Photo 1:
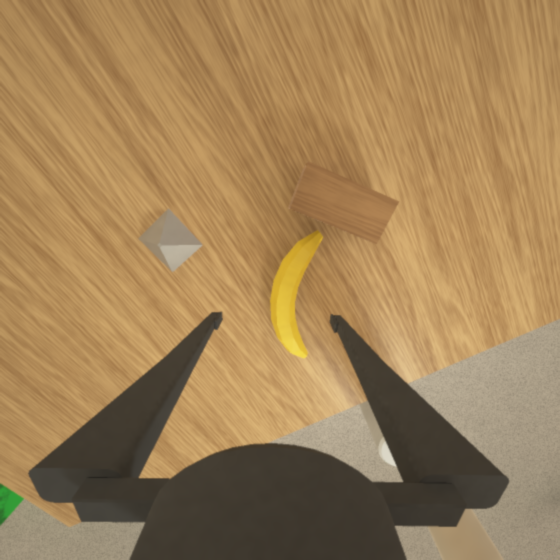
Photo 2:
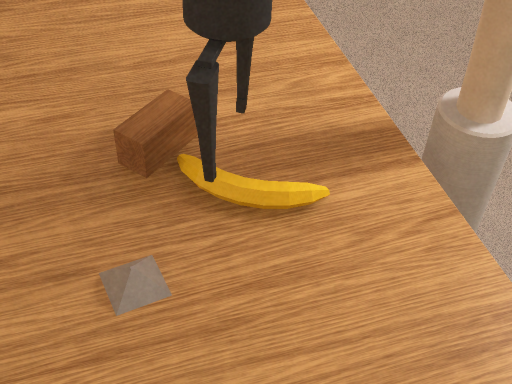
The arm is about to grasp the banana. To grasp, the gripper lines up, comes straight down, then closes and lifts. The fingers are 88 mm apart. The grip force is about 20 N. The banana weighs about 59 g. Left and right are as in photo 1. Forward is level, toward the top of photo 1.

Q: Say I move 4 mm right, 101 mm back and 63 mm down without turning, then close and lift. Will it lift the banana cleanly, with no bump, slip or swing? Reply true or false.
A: false
